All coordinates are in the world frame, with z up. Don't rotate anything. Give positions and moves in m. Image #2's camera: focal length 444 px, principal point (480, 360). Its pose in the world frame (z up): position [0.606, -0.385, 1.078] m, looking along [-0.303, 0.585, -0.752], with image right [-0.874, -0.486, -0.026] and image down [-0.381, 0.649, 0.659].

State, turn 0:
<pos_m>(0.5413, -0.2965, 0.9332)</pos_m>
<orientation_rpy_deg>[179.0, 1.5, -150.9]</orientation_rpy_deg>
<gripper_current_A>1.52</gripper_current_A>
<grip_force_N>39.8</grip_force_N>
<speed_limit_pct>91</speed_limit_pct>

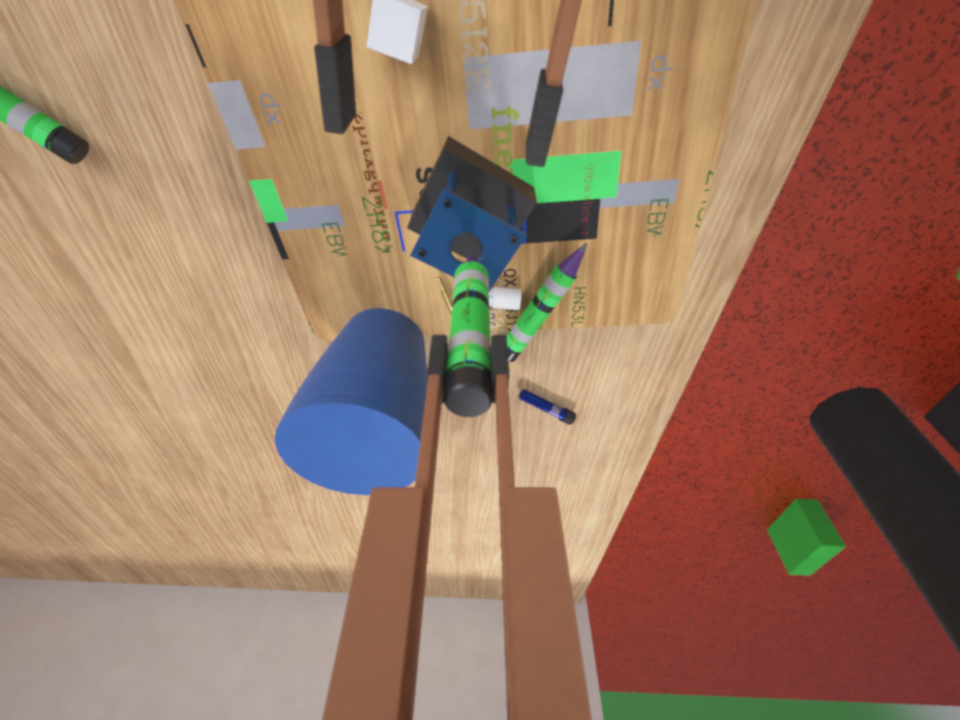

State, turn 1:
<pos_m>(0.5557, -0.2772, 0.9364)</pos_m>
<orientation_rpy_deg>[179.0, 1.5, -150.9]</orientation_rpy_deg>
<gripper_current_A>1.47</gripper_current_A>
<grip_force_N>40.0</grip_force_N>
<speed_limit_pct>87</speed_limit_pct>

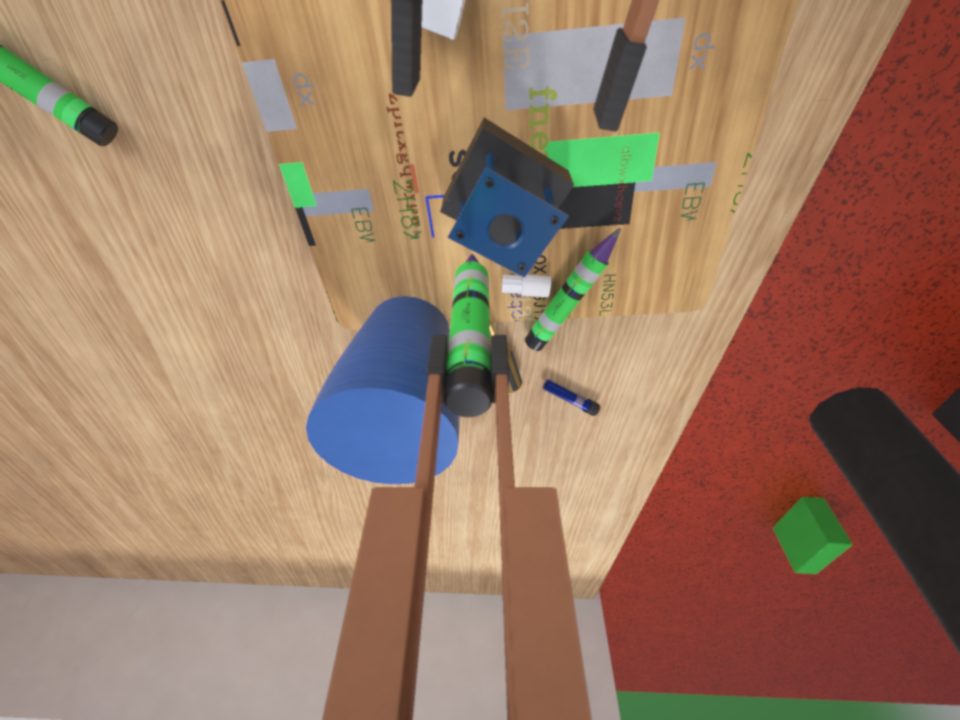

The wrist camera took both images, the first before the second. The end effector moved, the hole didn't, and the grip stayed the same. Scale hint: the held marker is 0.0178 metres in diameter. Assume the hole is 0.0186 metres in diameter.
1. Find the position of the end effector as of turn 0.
(0.5413, -0.2965, 0.9332)

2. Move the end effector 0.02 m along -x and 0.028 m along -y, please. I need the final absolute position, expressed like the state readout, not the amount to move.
(0.5357, -0.3052, 0.9364)
